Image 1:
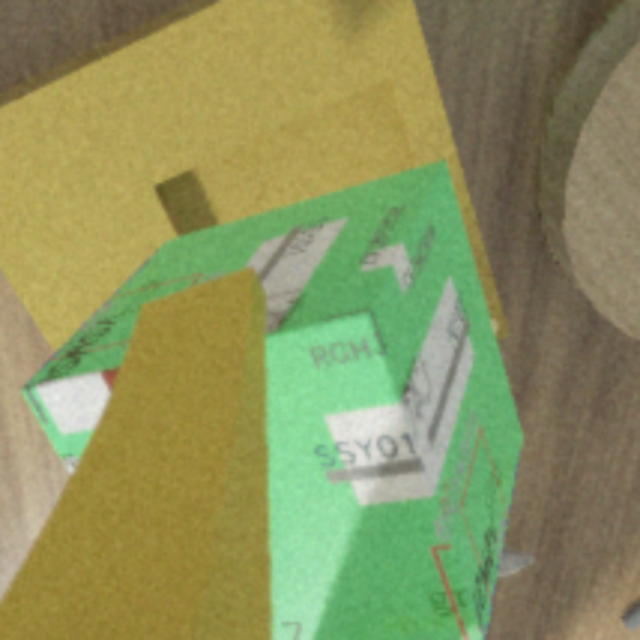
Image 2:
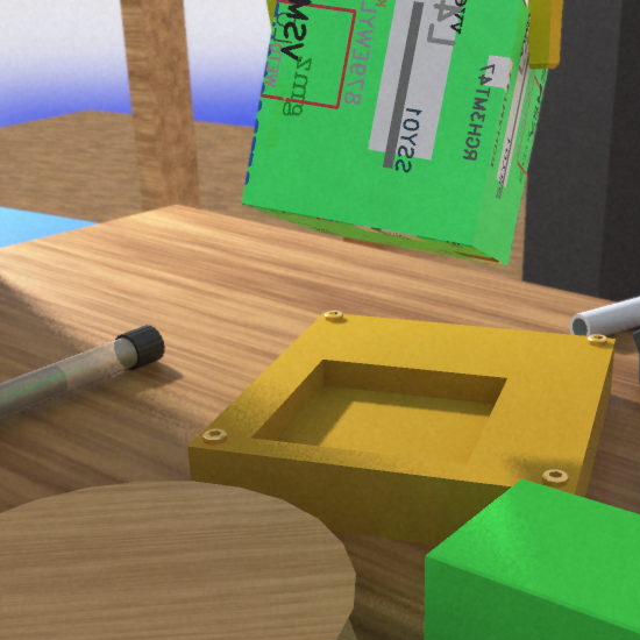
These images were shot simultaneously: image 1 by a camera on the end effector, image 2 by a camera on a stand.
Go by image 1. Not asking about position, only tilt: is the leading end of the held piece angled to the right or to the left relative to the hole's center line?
Right
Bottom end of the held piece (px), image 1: [346, 338]
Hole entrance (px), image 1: [315, 248]
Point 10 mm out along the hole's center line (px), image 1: [320, 264]
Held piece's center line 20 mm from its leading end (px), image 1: [320, 390]
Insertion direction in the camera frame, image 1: [-0.07, -0.59, 0.80]
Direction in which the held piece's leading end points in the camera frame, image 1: [0.30, -0.60, 0.74]
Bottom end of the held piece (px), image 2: [384, 238]
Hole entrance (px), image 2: [387, 406]
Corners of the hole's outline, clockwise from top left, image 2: [322, 359], [507, 378], [466, 464], [251, 437]
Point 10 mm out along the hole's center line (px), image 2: [387, 374]
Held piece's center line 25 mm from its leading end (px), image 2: [402, 143]
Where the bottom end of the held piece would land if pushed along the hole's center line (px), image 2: [386, 408]
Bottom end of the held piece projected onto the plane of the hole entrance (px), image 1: [321, 245]
